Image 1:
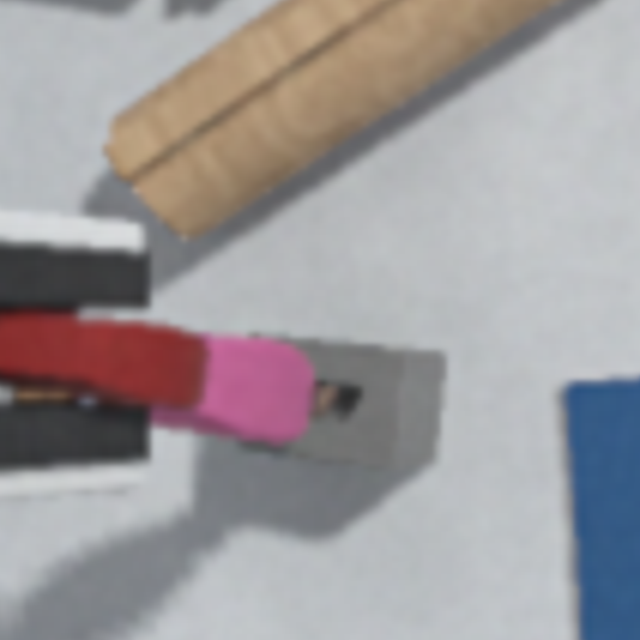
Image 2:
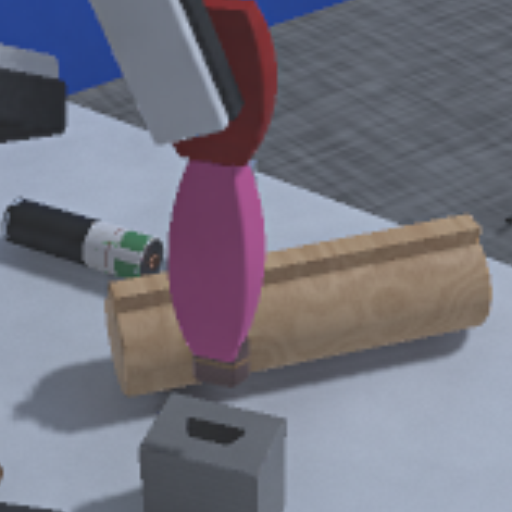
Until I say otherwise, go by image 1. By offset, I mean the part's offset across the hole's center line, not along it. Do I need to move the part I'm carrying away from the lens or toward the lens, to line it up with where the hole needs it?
I need to move it away from the lens.
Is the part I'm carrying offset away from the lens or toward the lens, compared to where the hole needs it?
It's offset toward the lens.
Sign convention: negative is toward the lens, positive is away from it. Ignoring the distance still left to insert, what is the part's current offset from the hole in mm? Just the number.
-1.6
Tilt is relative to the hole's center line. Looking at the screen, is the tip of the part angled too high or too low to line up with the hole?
Too low
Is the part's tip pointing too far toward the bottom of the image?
Yes
